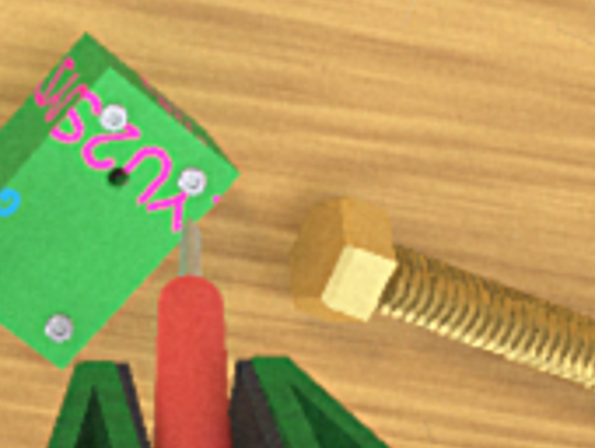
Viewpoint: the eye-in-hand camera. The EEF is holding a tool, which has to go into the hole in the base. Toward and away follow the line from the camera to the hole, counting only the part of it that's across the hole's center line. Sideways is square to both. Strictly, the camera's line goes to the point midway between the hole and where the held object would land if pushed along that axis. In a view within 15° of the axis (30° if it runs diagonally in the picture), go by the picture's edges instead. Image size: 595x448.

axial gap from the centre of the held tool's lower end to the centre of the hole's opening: 19.7 mm
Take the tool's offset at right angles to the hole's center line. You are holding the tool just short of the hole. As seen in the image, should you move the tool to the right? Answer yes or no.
No
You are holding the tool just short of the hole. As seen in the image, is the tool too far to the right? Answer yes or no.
Yes
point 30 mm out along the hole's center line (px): x=163, y=262
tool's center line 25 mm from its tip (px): x=190, y=309
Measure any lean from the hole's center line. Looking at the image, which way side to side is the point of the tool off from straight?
Right
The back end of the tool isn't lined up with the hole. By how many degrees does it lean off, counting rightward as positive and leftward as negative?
-13.2°
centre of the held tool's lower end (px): x=189, y=219
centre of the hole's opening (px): x=119, y=178
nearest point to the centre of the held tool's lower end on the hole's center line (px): x=146, y=230
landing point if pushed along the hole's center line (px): x=157, y=168
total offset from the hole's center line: 6.1 mm
